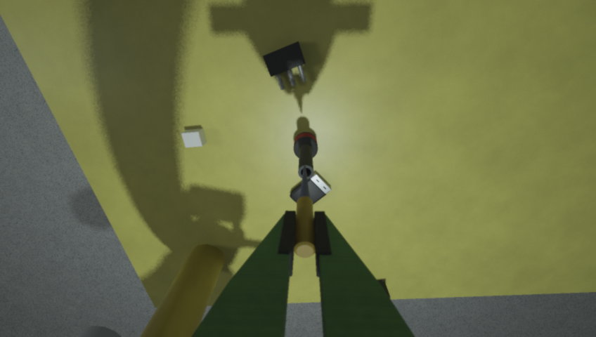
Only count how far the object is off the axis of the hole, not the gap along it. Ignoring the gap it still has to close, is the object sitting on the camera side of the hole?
Yes
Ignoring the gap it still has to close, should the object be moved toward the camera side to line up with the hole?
No
